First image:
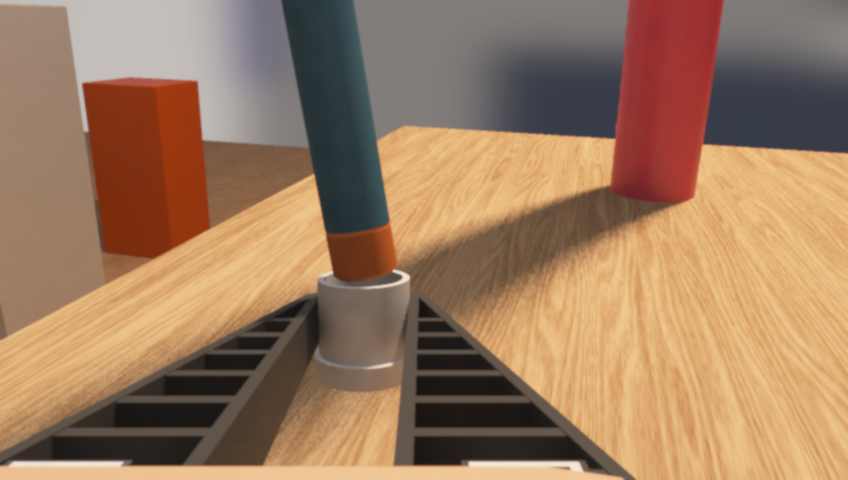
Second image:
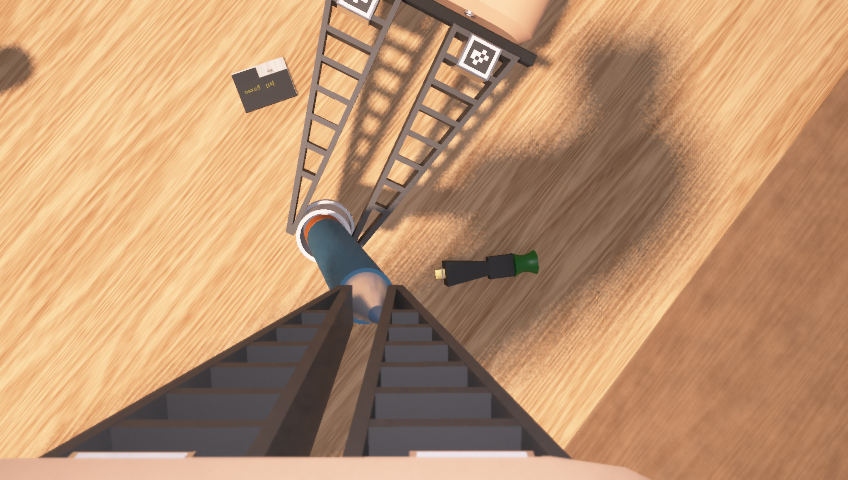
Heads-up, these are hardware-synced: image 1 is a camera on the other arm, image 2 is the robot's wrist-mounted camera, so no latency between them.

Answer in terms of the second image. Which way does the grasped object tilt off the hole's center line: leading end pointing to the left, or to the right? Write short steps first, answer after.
Leading end at [323, 232]
50 mm back along its center line: [338, 254]
If it were straight, that would be at [318, 254]
The difference has a component of 19.9 px to the right
At about 2.48 px/mm, that's 19.9 / 2.48 = 8.0 mm
Its rear end leans asin(8.0 / 50) = 9° that way, so its leading end points to the left
Answer: left

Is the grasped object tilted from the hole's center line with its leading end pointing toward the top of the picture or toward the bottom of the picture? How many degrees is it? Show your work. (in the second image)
Leading end at [323, 232]
50 mm back along its center line: [338, 254]
If it were straight, that would be at [318, 254]
The difference has a component of 1.2 px toward the bottom of the picture
At about 2.4 px/mm, that's 1.2 / 2.4 = 0.5 mm
Its rear end leans asin(0.5 / 50) = 1° that way, so its leading end points toward the top of the picture
Answer: up, 1 degree

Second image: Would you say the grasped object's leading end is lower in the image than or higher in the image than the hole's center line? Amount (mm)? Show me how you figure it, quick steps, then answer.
Leading end at [323, 232], hole at [323, 236]
Gap along the axis ≈ 2.0 mm
Pushed straight in, it lands at [324, 232]
Its miss has a component of 4.4 px toward the top of the picture
Scale that way ≈ 2.03 px/mm
Offset = 4.4 / 2.03 = 2.2 mm
Answer: higher, 2.2 mm
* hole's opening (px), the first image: [363, 277]
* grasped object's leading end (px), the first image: [365, 272]
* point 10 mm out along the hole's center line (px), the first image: [363, 243]
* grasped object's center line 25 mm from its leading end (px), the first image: [350, 186]
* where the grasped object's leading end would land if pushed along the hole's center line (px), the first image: [366, 279]
